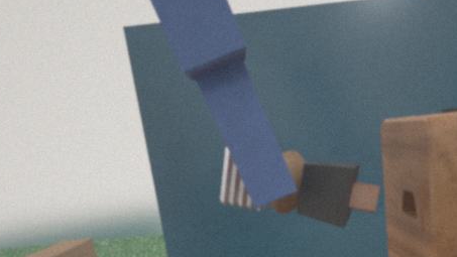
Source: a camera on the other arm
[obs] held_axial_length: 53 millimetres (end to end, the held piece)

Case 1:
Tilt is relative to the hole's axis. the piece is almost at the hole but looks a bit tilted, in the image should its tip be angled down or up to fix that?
its tip should be angled up.

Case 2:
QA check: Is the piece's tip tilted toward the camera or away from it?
The tip is tilted 15° toward the camera.

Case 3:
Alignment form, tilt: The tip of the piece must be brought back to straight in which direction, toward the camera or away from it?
The tip must be brought back 15° away from the camera.

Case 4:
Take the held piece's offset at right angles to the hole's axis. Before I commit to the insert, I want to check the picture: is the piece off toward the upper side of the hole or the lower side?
It's off toward the upper side in the picture.

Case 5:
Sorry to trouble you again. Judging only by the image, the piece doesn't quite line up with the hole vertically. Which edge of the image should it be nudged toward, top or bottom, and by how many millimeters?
Bottom, 3 mm
